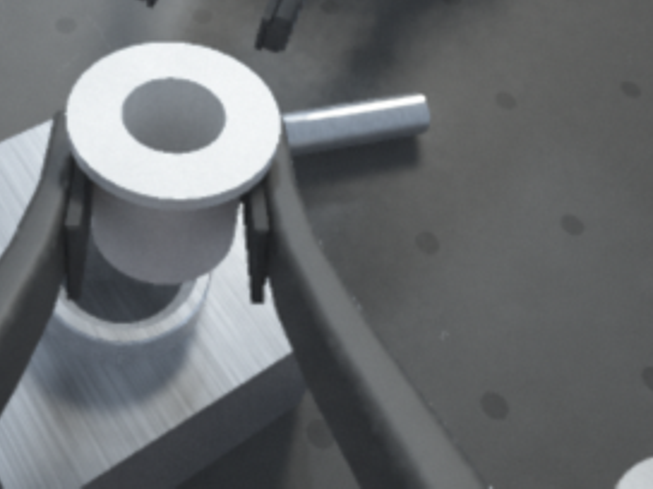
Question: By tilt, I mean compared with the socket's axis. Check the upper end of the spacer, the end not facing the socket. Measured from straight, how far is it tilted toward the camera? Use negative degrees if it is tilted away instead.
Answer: -6°
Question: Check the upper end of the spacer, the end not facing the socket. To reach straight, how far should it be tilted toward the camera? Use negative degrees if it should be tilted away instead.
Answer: 6°
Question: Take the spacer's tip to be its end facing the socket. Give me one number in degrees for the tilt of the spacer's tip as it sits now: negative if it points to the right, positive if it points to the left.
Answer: -3°
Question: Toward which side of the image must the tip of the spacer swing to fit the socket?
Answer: Left
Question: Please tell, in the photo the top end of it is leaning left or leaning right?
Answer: left
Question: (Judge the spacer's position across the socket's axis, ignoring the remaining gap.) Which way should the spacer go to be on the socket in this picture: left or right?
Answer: left
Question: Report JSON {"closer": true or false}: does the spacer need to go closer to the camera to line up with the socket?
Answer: {"closer": false}
